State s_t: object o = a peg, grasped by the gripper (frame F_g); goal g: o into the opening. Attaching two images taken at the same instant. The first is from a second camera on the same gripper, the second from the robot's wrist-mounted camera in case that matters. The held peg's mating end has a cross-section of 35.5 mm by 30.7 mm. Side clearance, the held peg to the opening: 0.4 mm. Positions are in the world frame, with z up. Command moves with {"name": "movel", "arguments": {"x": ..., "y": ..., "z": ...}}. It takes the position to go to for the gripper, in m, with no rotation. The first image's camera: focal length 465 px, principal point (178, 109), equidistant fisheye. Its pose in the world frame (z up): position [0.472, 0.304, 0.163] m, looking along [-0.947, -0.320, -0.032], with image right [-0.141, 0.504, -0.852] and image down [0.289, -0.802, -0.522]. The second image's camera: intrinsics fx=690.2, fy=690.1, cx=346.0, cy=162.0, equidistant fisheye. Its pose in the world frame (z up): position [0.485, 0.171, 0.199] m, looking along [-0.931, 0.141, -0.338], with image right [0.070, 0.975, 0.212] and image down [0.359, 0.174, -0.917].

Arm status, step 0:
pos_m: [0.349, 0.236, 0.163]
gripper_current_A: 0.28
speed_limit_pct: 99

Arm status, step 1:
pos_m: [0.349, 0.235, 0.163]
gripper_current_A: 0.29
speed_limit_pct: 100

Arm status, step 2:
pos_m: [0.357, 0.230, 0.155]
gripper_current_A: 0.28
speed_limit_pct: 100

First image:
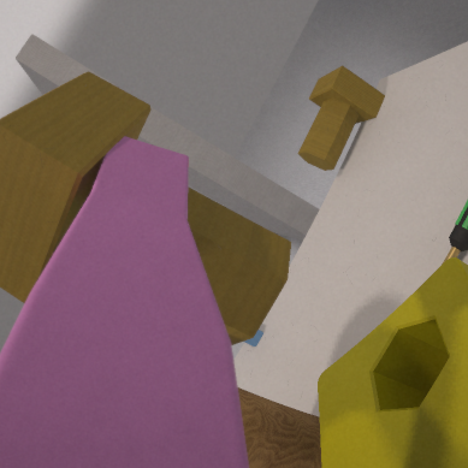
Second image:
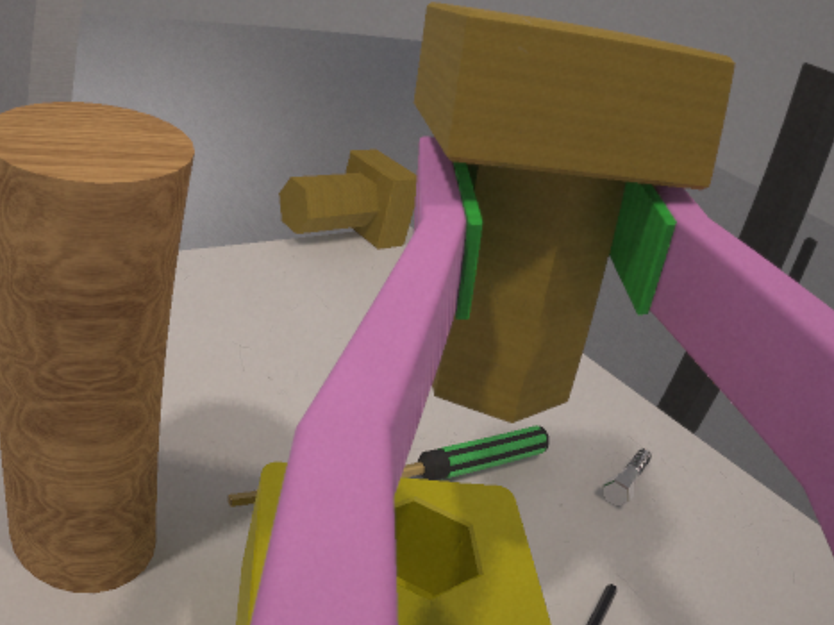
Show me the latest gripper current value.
0.28 A
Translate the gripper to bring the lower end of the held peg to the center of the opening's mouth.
{"name": "movel", "arguments": {"x": 0.357, "y": 0.230, "z": 0.093}}
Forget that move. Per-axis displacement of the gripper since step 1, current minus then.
[0.008, -0.005, -0.008]
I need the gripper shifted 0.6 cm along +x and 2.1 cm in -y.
{"name": "movel", "arguments": {"x": 0.363, "y": 0.209, "z": 0.155}}
